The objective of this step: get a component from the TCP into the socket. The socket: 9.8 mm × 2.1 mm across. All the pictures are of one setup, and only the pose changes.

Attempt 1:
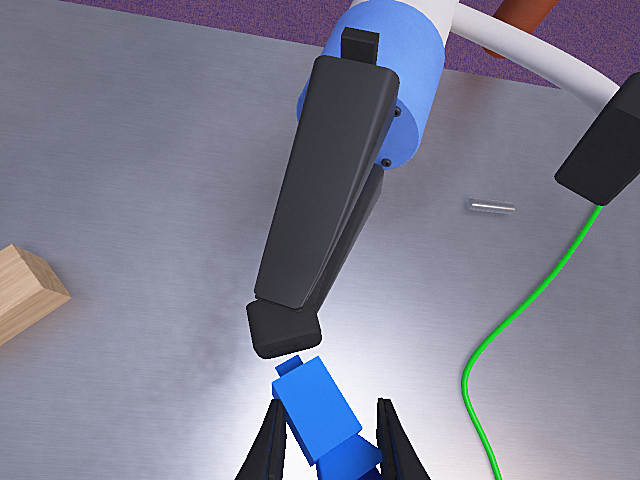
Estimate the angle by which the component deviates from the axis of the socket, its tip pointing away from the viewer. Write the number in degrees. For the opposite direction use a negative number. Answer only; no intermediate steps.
2
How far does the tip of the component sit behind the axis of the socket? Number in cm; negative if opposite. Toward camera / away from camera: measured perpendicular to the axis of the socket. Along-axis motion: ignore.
-0.25
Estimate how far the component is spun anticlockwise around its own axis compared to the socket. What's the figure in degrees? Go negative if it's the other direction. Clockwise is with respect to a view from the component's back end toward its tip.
-8
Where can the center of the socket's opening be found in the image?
x=283, y=349
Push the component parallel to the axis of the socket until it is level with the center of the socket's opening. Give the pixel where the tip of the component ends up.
x=283, y=347
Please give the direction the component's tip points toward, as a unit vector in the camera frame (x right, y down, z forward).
[-0.52, -0.73, 0.44]

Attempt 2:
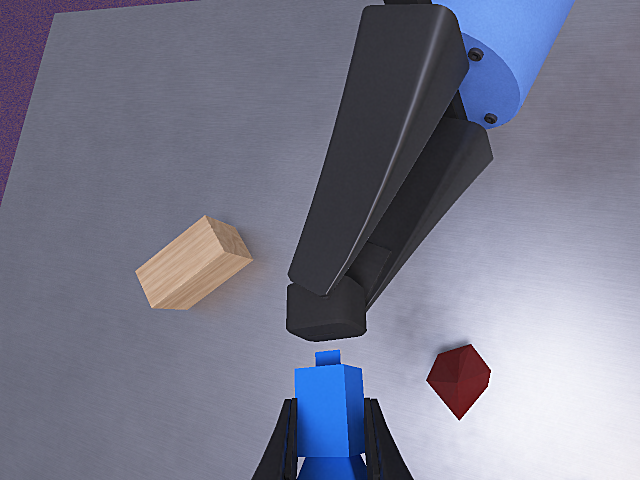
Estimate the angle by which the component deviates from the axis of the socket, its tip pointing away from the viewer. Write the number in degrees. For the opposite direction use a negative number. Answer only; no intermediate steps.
-4
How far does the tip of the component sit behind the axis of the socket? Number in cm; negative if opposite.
0.16
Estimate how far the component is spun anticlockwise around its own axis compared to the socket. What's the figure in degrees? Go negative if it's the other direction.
-2
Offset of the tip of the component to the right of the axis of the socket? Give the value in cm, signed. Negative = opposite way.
0.20
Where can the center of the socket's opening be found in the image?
x=322, y=334
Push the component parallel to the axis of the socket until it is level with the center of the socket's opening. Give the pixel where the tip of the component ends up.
x=327, y=335
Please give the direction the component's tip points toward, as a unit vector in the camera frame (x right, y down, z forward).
[-0.04, -0.92, 0.38]

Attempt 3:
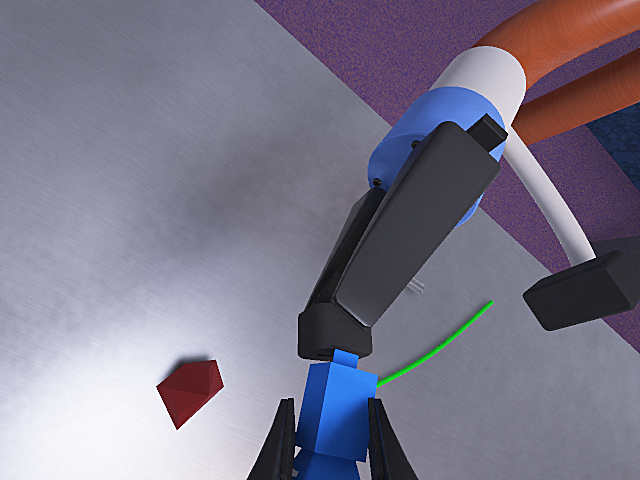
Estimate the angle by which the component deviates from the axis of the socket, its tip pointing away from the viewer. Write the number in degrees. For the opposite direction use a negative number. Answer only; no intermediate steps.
-3
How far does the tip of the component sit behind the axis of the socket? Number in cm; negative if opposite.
-1.11
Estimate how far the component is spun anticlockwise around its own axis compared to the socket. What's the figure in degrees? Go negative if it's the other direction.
1
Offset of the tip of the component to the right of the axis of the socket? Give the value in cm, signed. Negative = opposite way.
0.64
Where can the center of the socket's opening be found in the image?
x=328, y=355
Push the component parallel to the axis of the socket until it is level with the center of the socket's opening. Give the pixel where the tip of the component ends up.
x=345, y=348
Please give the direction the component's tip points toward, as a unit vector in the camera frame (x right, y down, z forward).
[0.20, -0.90, 0.39]

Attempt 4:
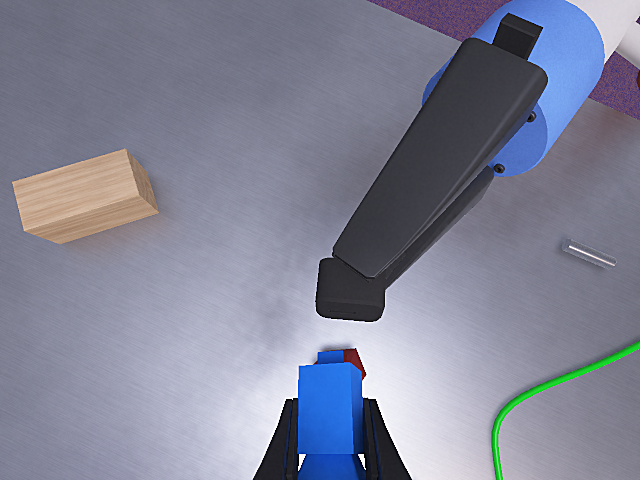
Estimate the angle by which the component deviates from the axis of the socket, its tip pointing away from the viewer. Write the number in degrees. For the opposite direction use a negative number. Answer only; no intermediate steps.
0
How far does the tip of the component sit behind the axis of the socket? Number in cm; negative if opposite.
0.08
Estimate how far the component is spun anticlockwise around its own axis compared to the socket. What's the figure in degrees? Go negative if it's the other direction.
16
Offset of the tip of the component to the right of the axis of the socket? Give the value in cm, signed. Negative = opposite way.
-0.30
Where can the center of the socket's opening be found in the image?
x=342, y=312
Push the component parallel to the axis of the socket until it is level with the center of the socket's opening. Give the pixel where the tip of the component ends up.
x=334, y=312
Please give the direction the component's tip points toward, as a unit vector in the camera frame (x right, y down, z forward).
[0.00, -0.89, 0.45]

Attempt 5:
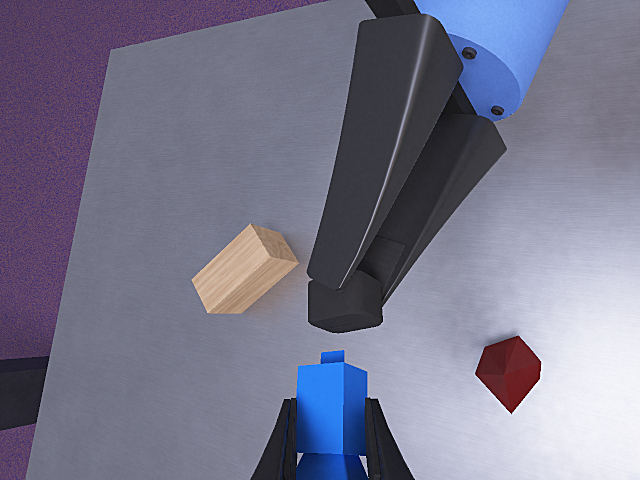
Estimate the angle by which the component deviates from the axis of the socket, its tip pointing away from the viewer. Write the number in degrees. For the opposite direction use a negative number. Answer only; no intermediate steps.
0
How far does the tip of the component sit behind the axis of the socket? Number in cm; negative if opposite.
-0.80
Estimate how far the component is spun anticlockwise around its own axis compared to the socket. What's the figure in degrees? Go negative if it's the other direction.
-4
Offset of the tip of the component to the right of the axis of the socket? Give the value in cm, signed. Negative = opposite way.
-0.32
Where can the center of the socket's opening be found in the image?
x=341, y=325
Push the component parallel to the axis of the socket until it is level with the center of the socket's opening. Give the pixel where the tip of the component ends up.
x=332, y=319
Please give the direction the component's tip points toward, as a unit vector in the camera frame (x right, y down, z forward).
[0.04, -0.89, 0.46]

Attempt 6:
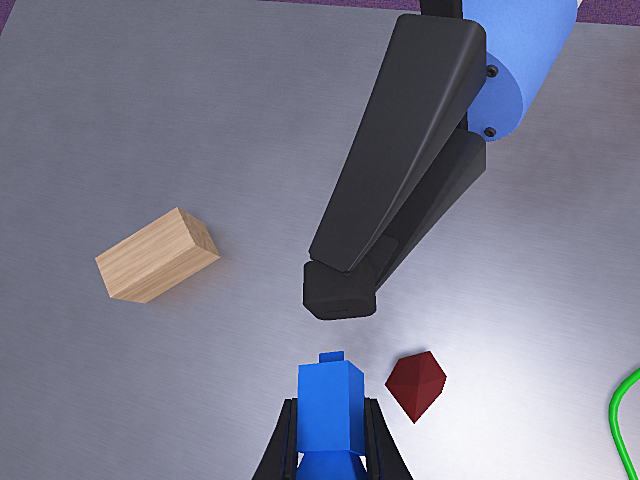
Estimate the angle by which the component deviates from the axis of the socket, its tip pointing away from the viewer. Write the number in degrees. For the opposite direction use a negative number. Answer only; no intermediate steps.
3
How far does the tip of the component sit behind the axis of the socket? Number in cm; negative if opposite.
0.14
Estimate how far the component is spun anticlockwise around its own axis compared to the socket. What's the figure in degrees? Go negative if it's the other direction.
4
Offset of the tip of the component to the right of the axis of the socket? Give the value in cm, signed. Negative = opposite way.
-0.12
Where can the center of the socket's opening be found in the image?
x=334, y=311
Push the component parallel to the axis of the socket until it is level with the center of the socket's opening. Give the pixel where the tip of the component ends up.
x=331, y=312
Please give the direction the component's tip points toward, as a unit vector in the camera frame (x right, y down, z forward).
[0.02, -0.85, 0.53]

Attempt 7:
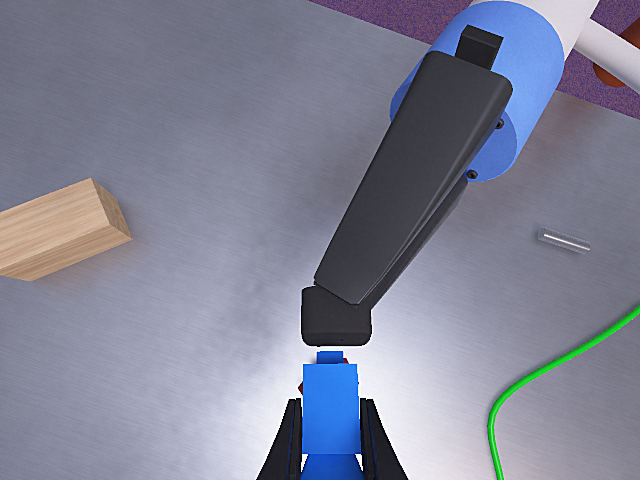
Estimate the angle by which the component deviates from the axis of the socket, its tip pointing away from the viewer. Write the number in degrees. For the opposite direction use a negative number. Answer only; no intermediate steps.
0
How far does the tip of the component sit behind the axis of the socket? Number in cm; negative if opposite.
0.00
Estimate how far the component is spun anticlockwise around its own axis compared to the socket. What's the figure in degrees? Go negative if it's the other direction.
0
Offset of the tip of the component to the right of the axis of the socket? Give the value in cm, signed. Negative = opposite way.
0.00
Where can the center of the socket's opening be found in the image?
x=329, y=340
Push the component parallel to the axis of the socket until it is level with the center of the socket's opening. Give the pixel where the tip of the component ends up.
x=329, y=340
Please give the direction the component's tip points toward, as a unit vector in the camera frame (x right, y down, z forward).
[0.00, -0.89, 0.45]

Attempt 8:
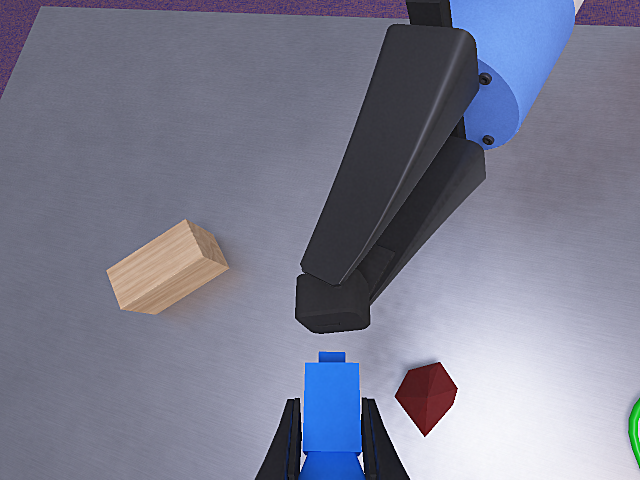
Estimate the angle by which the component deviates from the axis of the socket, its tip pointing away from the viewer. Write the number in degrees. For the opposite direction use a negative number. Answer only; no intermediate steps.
1
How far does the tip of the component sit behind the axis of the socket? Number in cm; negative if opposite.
0.10
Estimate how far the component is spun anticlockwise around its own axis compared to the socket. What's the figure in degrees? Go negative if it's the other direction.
-19
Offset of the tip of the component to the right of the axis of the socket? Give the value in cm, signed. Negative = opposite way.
0.14
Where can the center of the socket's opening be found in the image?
x=327, y=325
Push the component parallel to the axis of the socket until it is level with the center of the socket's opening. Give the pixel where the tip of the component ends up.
x=331, y=326
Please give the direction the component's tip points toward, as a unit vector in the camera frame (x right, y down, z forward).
[0.02, -0.86, 0.51]
